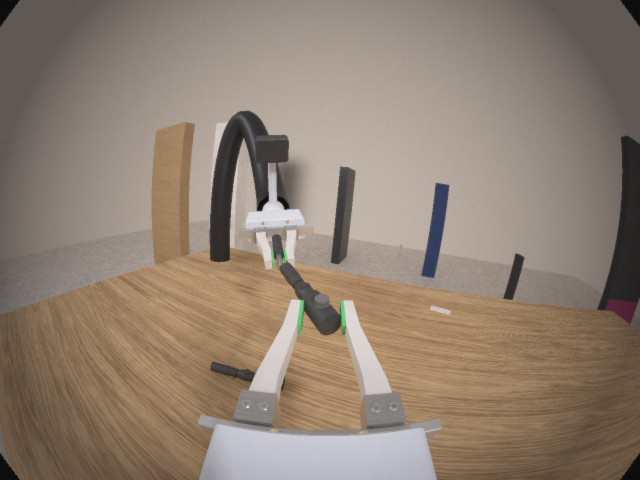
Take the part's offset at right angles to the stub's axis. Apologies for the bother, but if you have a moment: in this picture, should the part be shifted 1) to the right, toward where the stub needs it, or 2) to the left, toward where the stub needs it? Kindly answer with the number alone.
2
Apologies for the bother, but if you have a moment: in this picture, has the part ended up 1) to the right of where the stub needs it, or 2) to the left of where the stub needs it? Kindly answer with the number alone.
1
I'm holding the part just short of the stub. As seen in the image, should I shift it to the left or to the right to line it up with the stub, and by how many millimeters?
To the left, 5.1 mm
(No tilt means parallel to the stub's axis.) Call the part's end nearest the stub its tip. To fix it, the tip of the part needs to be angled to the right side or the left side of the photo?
It needs to be angled to the right side.
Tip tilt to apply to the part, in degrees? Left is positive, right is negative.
-14°
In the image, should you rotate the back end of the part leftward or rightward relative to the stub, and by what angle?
Leftward, 14°
